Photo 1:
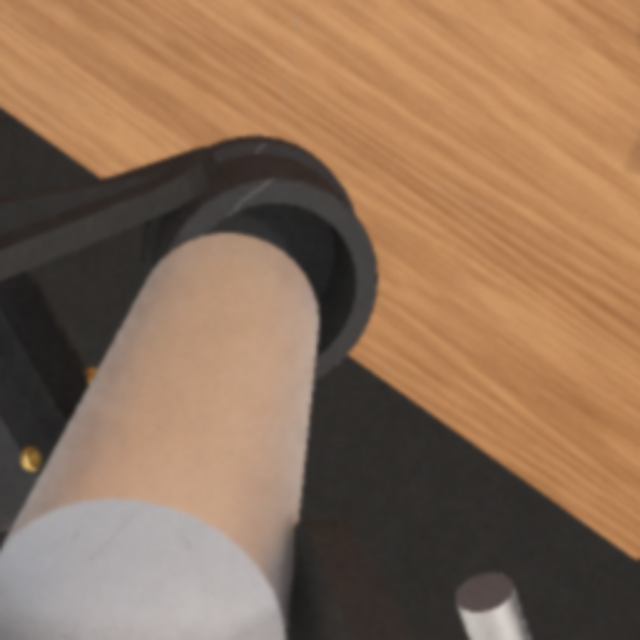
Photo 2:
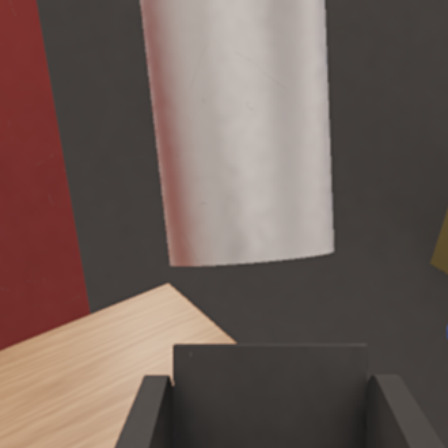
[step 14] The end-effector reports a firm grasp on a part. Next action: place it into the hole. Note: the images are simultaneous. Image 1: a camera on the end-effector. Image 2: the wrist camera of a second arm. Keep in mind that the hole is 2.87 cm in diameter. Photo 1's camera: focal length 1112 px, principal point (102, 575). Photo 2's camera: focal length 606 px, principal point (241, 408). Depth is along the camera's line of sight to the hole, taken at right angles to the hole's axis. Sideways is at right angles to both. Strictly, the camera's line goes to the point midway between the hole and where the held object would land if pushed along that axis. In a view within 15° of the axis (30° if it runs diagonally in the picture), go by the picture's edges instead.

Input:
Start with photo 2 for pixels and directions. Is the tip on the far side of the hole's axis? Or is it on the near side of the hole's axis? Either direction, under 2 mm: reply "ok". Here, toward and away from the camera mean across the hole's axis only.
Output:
Near side

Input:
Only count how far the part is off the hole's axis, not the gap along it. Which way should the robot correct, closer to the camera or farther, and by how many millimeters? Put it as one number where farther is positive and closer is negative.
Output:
+7.7 mm

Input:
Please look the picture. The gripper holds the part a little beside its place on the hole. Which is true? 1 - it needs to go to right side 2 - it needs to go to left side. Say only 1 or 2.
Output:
1

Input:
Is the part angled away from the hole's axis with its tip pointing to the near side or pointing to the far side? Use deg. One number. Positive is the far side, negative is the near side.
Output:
11

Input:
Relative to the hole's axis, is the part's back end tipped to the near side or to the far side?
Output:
Near side

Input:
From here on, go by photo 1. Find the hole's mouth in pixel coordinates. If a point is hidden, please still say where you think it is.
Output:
(268, 292)

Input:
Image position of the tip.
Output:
(226, 324)

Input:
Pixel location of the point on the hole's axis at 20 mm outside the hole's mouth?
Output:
(286, 333)

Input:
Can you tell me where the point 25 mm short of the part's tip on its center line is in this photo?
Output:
(206, 387)

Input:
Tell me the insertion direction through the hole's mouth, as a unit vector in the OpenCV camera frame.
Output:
[-0.01, -0.52, 0.85]

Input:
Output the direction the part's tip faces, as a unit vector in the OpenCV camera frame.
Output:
[0.20, -0.52, 0.83]

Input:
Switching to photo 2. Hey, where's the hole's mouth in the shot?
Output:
(269, 343)

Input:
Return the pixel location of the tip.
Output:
(251, 257)

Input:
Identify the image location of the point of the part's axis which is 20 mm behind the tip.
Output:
(241, 129)

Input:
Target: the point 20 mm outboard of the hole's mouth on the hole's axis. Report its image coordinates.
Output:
(269, 232)

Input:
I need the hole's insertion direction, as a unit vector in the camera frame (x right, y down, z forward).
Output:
[0.00, 0.99, 0.11]

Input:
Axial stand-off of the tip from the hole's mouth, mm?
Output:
14.6 mm

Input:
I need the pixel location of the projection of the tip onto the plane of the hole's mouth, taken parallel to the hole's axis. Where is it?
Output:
(251, 343)

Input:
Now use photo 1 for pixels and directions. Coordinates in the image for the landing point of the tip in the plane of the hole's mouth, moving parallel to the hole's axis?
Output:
(216, 295)

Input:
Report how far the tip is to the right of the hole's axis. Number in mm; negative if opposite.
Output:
-7.8
